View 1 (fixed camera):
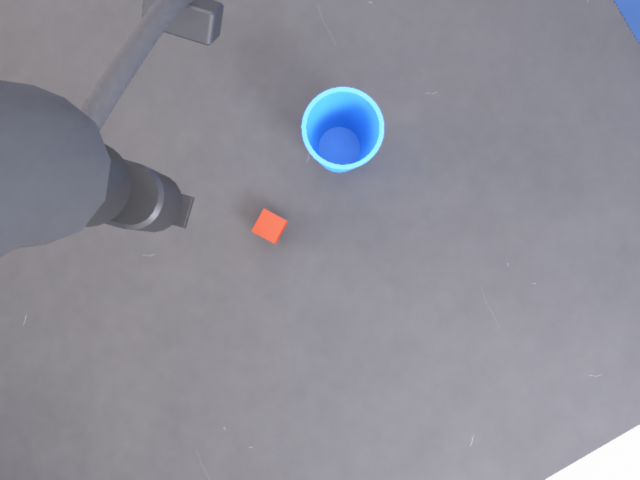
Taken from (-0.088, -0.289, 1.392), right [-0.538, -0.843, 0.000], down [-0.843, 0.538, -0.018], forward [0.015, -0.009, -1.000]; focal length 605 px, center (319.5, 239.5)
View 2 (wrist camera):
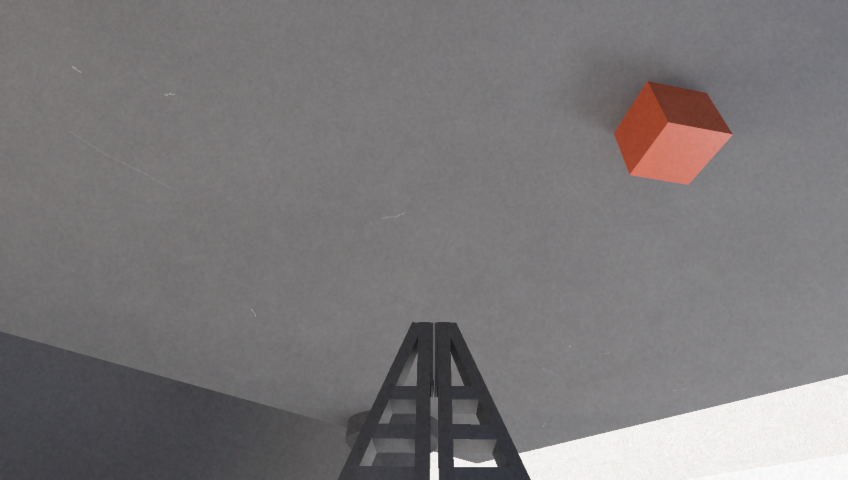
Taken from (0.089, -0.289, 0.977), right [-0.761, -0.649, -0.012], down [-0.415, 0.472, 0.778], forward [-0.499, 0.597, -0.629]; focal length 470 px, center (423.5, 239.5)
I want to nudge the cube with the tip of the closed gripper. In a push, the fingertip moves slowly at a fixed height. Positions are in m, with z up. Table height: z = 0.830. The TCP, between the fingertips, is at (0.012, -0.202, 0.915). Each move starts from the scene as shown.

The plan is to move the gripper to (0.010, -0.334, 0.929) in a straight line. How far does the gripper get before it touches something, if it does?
All the way

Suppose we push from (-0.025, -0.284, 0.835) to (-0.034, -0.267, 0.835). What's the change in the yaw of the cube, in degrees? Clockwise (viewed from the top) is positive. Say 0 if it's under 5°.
-13

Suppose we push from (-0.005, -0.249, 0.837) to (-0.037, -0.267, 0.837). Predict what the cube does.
It slides, and turns clockwise by about 45° (seen from above).

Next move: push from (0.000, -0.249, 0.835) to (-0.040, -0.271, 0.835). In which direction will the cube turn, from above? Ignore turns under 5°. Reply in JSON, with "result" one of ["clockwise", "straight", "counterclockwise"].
{"result": "clockwise"}
